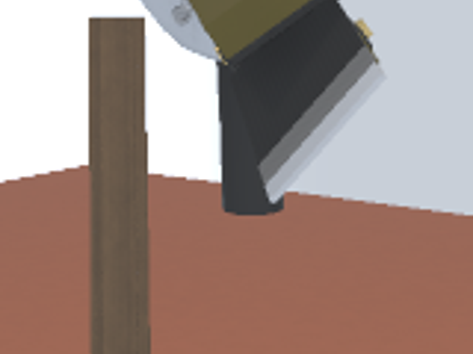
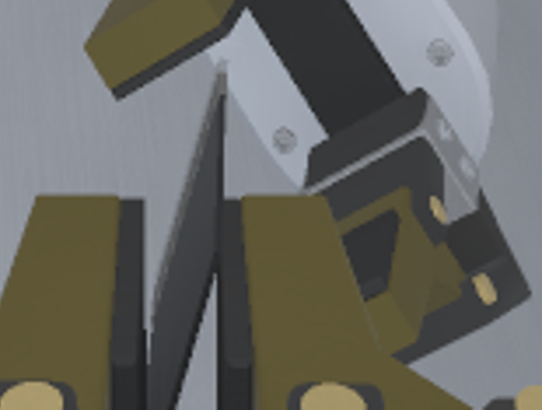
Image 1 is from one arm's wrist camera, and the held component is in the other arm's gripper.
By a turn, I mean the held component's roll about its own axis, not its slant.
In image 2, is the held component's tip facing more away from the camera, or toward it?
away
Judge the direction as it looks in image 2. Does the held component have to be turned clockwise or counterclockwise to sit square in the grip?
counterclockwise
